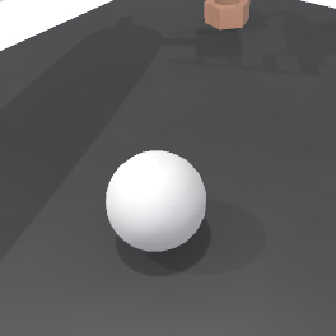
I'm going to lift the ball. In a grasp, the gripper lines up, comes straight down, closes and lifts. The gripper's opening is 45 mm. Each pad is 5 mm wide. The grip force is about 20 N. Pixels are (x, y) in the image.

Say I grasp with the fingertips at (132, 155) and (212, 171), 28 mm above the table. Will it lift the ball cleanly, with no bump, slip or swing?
No
